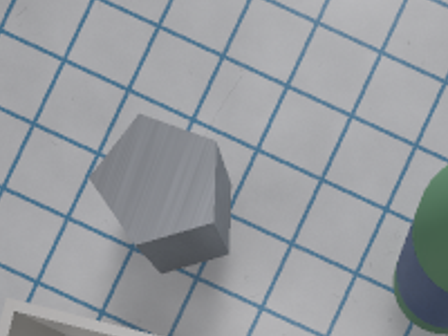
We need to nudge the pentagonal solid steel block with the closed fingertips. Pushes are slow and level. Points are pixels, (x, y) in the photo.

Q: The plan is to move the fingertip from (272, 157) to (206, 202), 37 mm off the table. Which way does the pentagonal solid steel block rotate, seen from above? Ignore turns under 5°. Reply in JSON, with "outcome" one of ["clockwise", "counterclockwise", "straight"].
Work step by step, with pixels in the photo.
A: In the photo, it goes mostly left.
The center of mass is at (171, 200). Projected to the push's height, it's at (162, 186).
The push's line passes below the center of mass.
Pushing left, below the center of mass, turns it clockwise.
Answer: {"outcome": "clockwise"}
